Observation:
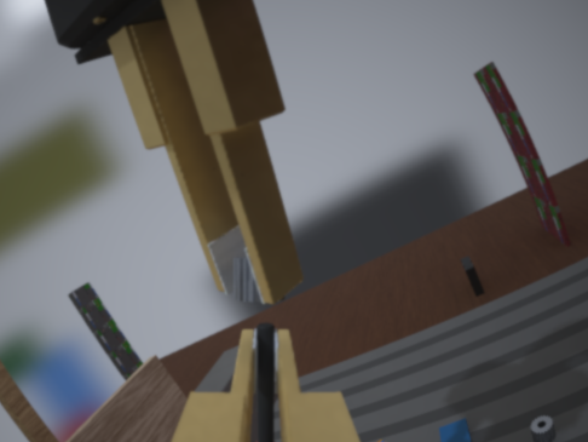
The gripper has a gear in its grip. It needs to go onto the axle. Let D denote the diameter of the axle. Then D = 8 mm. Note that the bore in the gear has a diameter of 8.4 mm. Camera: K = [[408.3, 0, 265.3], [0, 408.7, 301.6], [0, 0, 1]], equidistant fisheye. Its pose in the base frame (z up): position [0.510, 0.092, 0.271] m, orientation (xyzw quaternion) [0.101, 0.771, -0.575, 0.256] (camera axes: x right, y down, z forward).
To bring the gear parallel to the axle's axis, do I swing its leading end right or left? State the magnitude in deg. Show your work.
Leading end at (259, 298)
10 mm back along its center line: (259, 275)
If it were straight, that would be at (259, 275)
The difference has a component of 0.3 px right
At about 2.33 px/mm, that's 0.3 / 2.33 = 0.1 mm
Its rear end leans asin(0.1 / 10) = 1° that way, so its leading end points left
Final answer: Right, 1 degree
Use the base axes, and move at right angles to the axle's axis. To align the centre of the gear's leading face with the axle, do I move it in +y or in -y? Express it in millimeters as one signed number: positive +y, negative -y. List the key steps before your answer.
Move right ≈ 2.8 mm, along [-0.85, -0.15, -0.51]
Move away from the camera ≈ -0.3 mm, along [0.17, -0.98, -0.01]
y: 2.8 × -0.15 + -0.3 × -0.98 = -0.1 mm
Final answer: -0.1
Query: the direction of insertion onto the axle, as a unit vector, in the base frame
[0.50, 0.09, -0.86]
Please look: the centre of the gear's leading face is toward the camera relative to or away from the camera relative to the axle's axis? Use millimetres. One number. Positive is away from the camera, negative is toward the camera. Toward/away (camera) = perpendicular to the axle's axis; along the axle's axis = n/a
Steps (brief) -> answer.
Leading end at (259, 298), axle at (265, 324)
Gap along the axis ≈ 11.8 mm
Pushed straight on, it lands at (259, 324)
Its miss has a component of 0.2 px away from the camera
Scale that way ≈ 0.65 px/mm
Offset = 0.2 / 0.65 = 0.3 mm
Final answer: 0.3
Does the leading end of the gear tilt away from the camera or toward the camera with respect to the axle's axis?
Toward
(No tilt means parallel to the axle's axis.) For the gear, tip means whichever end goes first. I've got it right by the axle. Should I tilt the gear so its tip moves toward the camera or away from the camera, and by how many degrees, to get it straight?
Tip away from the camera, 5°
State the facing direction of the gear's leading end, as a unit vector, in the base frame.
[0.50, 0.19, -0.85]
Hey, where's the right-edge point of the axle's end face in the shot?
(273, 324)
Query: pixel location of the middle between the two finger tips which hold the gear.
(260, 287)
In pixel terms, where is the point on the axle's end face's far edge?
(265, 322)
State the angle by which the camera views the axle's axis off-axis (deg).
73 degrees
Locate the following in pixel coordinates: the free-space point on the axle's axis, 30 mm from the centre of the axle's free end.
(265, 256)
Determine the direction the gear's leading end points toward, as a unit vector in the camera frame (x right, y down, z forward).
[-0.01, 0.99, 0.14]
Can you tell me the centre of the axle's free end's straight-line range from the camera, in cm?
17.9 cm
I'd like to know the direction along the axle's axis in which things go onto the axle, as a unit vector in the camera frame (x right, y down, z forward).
[0.00, 0.97, 0.23]
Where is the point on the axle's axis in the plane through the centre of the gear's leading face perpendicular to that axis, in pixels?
(265, 298)
